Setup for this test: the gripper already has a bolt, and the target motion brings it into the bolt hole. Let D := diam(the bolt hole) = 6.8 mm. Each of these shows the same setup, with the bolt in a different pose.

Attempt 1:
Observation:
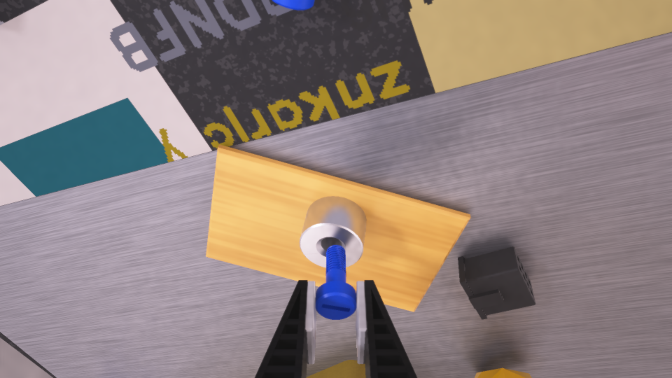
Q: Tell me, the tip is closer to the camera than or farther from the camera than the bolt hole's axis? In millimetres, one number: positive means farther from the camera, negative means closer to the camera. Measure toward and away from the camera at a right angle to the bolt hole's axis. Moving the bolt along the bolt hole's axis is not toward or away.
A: -0.9
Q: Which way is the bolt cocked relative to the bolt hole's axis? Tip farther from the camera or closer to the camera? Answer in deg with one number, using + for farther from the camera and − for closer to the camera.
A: 3.5
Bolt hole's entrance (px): (330, 247)
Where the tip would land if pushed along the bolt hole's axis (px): (336, 246)

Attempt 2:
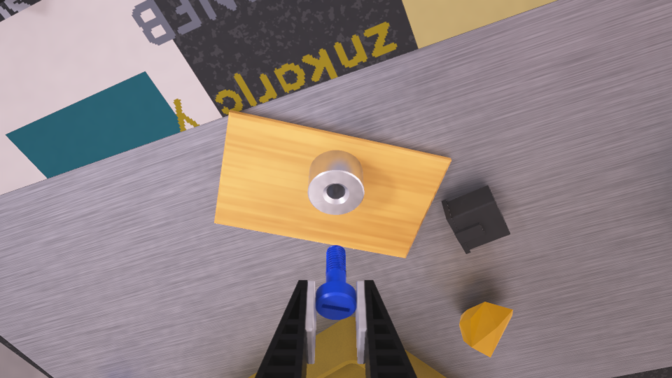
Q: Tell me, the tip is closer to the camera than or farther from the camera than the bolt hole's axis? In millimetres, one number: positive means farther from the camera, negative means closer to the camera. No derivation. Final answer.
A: 0.0
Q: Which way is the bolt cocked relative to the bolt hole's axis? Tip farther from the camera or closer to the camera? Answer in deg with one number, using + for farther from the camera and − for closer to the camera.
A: 0.0
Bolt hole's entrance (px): (335, 193)
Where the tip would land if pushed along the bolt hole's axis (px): (335, 193)

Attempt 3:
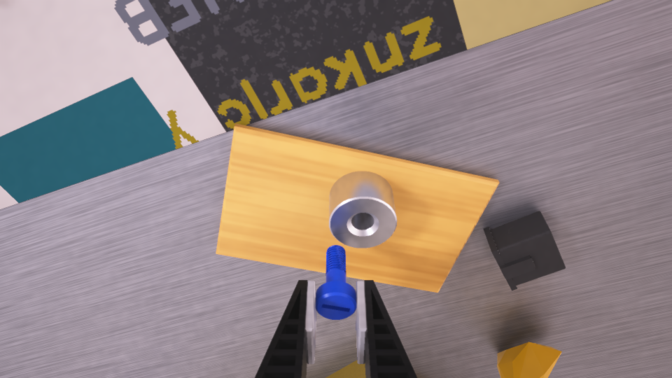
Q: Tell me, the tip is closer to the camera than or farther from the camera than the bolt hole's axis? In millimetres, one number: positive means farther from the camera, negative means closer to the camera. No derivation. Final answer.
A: 10.5
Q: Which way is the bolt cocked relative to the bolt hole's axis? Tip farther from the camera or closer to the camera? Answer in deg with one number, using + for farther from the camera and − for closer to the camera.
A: 0.0
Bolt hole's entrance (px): (362, 224)
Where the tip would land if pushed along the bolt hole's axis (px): (335, 251)

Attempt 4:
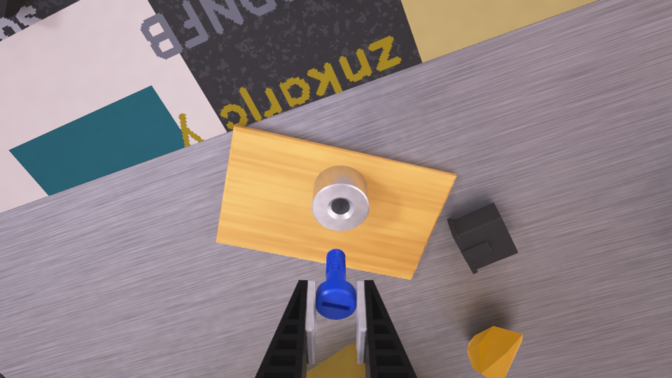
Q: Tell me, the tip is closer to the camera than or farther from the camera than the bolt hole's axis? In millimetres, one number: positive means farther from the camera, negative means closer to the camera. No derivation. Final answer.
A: 1.4
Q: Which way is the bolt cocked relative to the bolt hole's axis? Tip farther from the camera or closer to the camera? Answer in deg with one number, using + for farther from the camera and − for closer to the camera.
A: 1.4
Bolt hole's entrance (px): (340, 208)
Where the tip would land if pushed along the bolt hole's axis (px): (335, 211)

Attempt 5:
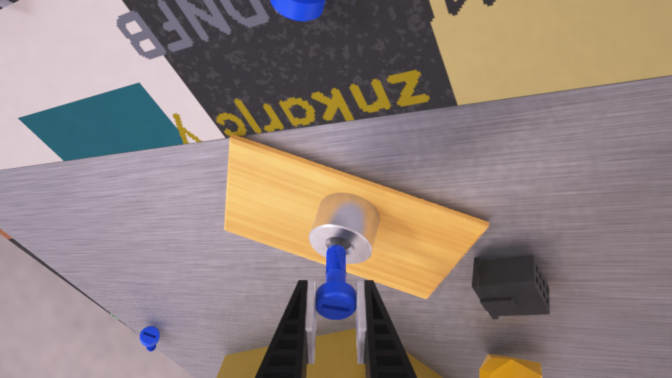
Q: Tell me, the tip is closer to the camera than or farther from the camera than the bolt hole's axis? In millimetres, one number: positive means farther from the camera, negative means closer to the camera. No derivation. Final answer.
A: 1.2
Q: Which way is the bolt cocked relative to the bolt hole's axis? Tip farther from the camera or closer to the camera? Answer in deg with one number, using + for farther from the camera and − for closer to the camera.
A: 15.3
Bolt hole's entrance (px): (339, 246)
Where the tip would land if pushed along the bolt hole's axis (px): (337, 247)

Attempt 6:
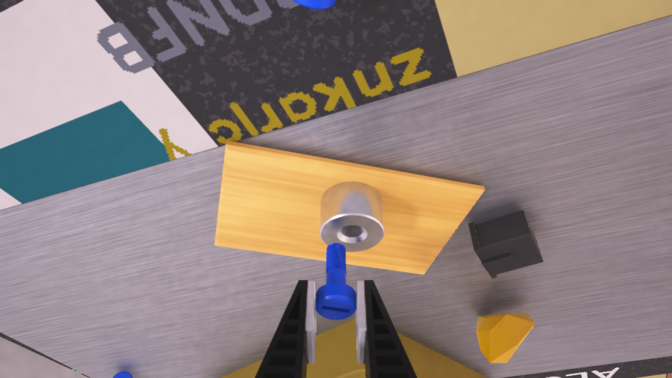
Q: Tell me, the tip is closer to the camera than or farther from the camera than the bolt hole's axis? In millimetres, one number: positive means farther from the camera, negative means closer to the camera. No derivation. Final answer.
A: 0.8
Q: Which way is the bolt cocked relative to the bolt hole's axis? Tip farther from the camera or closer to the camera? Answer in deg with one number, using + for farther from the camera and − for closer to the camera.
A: 7.2
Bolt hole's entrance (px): (352, 234)
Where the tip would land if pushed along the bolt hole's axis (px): (336, 236)

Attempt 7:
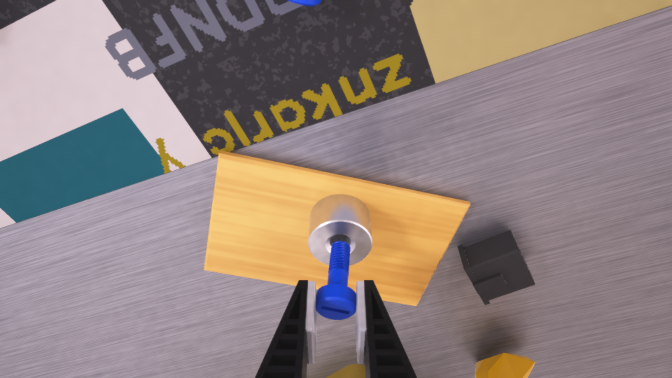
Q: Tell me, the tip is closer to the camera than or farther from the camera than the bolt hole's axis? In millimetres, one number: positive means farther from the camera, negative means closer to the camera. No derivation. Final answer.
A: -2.6
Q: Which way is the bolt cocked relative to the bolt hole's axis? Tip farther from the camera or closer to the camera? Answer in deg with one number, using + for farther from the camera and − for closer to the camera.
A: -8.0
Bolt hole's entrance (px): (340, 245)
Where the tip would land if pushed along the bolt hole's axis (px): (340, 239)

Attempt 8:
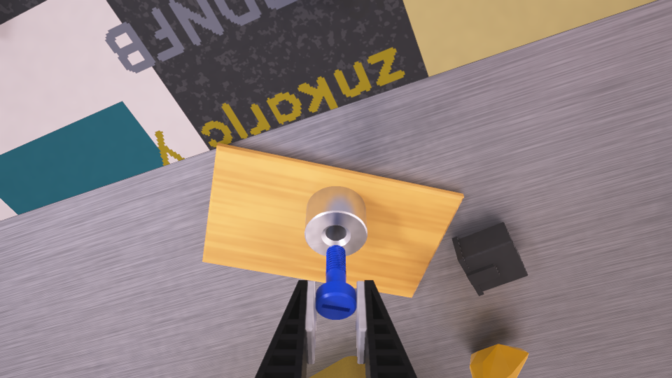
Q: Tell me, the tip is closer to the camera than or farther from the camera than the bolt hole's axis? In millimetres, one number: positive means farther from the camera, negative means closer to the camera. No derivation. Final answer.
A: 0.1
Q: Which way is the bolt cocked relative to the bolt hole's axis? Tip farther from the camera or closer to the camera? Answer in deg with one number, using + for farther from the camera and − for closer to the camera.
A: 0.0
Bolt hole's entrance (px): (336, 235)
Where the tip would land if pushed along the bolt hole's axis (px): (335, 236)
